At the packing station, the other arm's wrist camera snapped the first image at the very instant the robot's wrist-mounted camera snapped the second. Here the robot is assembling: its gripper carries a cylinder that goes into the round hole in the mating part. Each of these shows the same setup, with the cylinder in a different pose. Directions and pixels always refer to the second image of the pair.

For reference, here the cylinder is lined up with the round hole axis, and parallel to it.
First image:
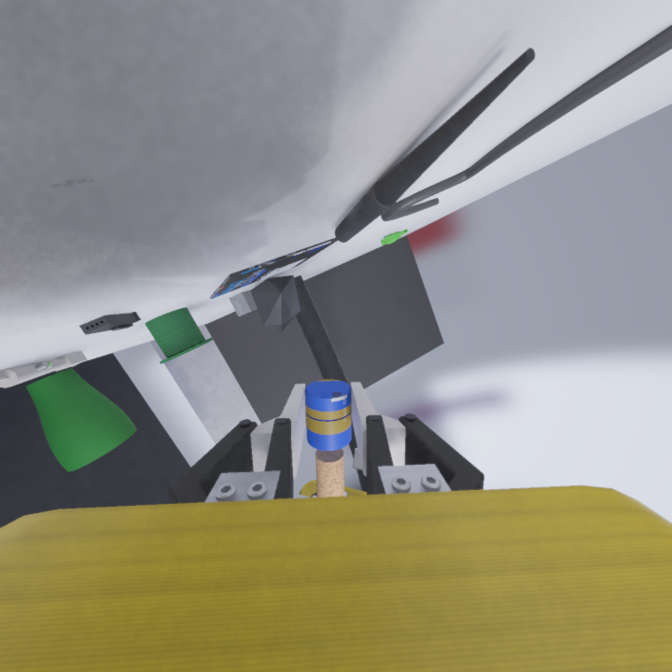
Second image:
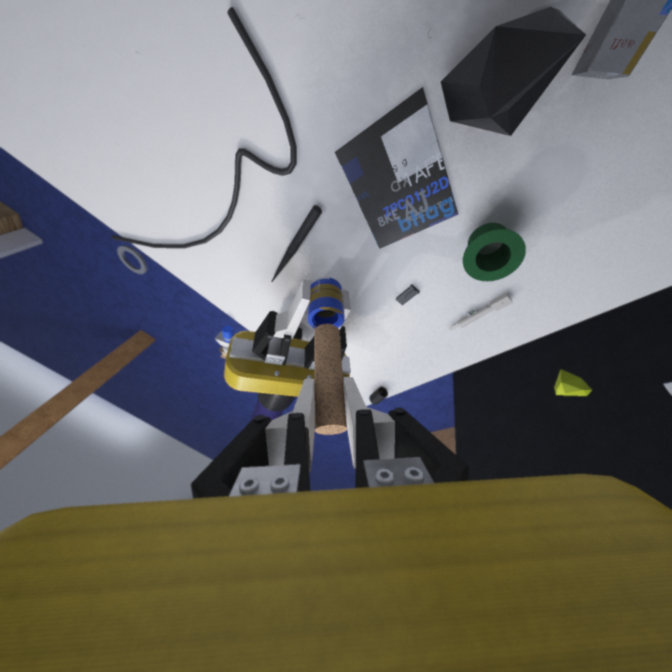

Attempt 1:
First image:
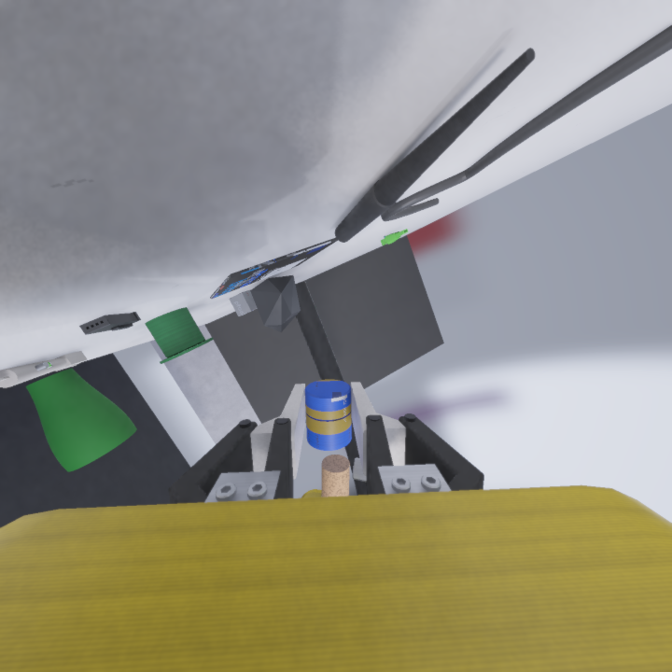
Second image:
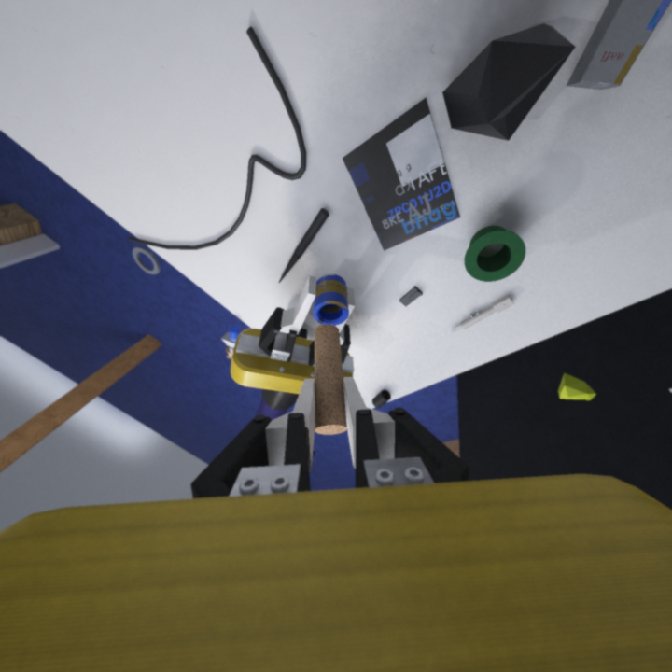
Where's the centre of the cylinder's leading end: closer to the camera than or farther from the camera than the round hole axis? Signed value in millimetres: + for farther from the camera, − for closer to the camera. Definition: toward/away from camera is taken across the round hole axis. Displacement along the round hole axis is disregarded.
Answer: -1.8

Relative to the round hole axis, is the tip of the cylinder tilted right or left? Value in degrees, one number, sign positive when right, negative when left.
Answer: -2
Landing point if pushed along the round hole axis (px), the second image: (326, 312)

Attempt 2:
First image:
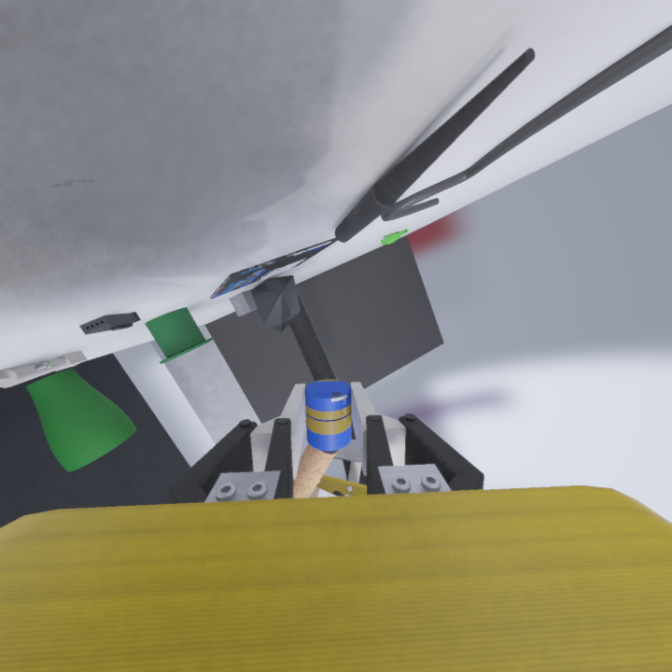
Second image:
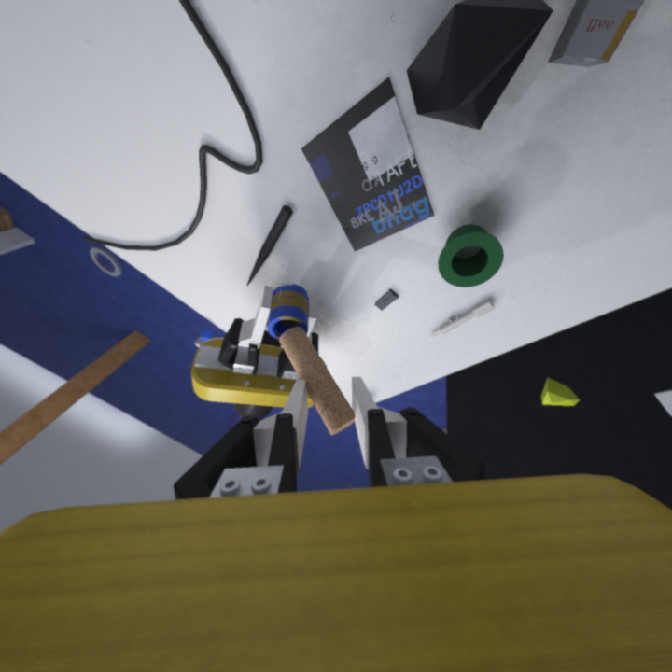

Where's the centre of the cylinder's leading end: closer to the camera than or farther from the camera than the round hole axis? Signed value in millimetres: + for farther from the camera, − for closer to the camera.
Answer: 0.3

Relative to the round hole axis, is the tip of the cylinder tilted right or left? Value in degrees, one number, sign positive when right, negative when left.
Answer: -29
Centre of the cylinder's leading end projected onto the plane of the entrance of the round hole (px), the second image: (291, 330)
